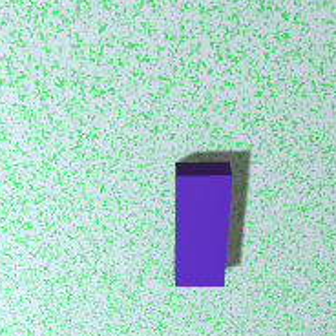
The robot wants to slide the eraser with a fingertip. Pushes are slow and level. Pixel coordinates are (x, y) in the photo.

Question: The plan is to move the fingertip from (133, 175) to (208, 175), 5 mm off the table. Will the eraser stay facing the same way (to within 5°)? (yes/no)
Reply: no
